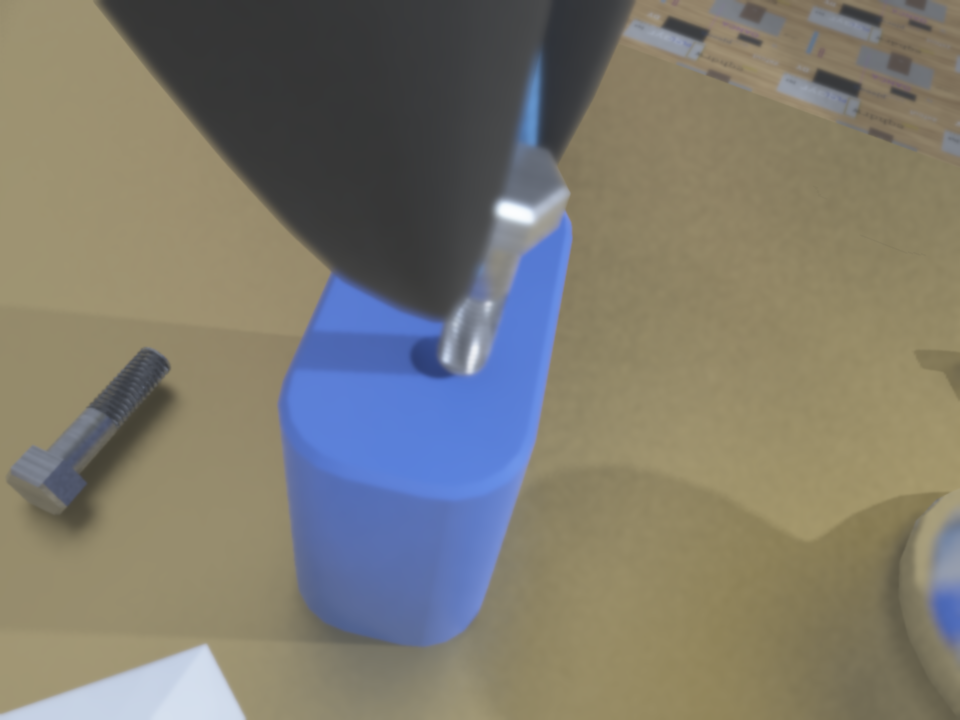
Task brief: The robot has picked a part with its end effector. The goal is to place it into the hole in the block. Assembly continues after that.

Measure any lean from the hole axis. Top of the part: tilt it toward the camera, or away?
Away

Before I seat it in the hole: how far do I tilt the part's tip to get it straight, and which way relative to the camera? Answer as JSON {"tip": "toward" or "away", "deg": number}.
{"tip": "toward", "deg": 4.3}

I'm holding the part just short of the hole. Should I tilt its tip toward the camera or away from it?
Toward the camera.

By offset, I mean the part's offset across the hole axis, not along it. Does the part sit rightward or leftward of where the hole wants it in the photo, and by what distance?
Rightward, 2.7 mm

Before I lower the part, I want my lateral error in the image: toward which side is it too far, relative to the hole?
The right.

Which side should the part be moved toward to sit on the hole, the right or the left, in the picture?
left

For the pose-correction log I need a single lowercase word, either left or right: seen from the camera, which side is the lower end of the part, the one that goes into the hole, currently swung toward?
left

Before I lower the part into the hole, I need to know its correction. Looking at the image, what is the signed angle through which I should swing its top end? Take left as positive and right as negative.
3.1°
